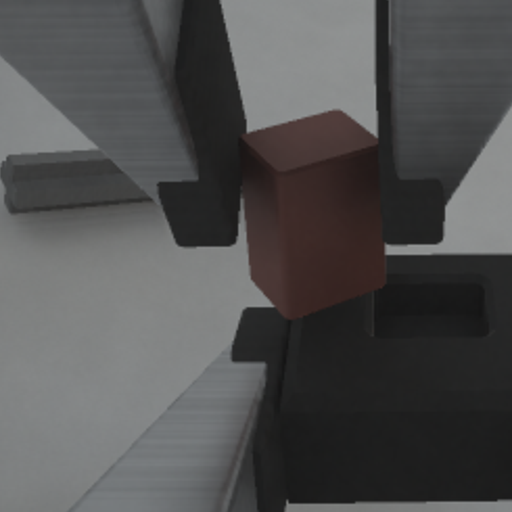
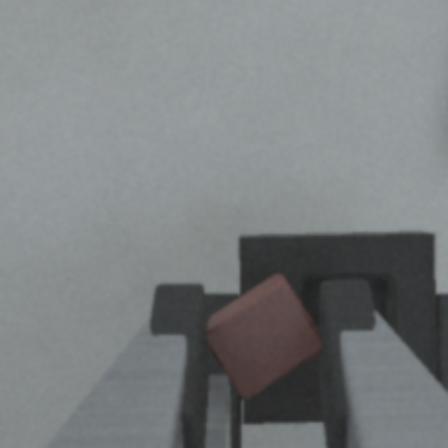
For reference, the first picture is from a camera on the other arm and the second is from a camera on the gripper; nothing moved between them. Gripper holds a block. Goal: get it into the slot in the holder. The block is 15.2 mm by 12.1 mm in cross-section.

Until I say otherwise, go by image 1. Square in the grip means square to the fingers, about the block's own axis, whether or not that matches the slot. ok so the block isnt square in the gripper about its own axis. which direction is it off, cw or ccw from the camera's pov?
ccw
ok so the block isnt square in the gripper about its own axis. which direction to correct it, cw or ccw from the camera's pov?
cw
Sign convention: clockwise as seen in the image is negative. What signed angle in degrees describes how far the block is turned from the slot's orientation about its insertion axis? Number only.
32
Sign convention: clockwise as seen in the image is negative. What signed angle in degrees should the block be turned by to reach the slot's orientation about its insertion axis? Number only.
-32
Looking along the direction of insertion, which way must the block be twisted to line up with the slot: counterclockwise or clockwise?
clockwise
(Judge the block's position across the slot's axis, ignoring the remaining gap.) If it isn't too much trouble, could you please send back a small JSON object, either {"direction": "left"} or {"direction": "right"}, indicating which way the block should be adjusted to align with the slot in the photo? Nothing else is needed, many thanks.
{"direction": "right"}
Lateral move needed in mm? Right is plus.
15.3 mm
